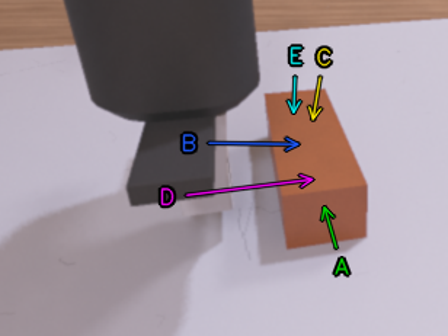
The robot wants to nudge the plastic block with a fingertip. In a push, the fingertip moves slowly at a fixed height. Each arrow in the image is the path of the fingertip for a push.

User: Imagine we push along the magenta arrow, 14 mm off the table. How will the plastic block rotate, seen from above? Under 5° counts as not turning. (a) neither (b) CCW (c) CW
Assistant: b
